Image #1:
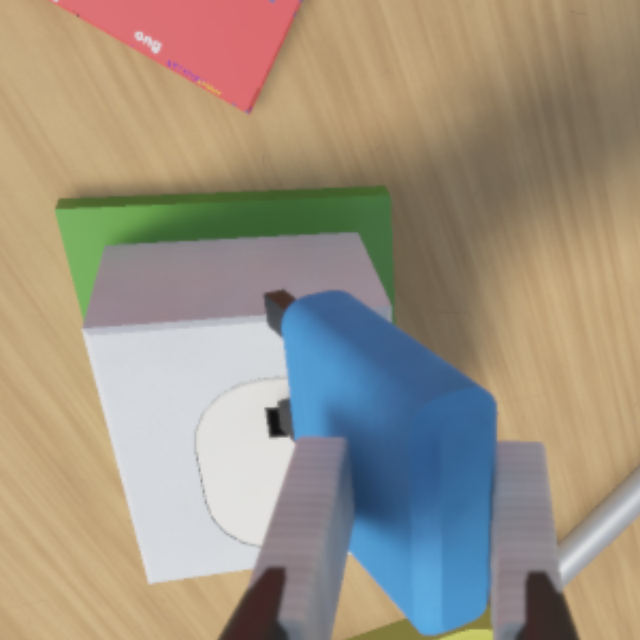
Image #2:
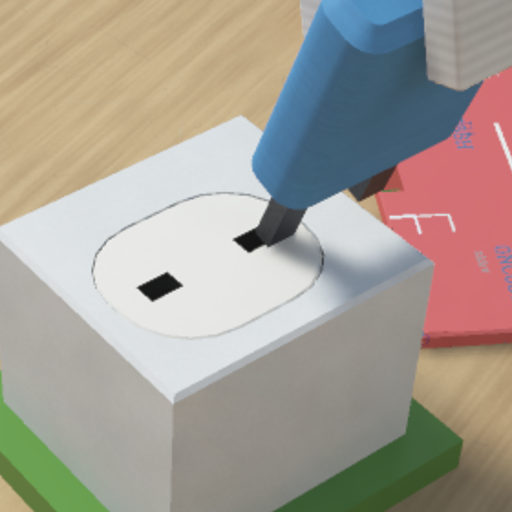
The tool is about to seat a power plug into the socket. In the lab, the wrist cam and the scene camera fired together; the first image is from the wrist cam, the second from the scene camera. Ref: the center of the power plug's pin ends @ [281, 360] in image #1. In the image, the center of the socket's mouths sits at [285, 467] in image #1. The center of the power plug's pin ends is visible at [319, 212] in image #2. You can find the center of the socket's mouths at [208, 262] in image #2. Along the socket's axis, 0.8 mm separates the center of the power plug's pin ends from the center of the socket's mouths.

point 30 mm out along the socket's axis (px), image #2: [214, 127]
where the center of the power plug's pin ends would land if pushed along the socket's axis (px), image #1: [281, 359]
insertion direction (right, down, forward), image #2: [0.01, 0.68, 0.73]

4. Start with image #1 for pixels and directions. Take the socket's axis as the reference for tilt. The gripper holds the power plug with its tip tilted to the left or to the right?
The tip is tilted to the left.

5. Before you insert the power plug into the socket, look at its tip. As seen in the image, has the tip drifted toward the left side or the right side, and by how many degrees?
The left side, 19 degrees

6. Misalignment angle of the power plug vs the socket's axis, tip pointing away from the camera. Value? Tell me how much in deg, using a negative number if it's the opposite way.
0

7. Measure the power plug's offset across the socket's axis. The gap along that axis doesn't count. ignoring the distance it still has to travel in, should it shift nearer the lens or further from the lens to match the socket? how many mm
further from the lens, 25 mm
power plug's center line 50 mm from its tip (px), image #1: [413, 483]
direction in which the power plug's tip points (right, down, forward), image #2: [-0.19, 0.46, 0.87]
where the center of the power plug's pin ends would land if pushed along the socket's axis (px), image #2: [319, 215]
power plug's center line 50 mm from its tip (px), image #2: [412, 33]
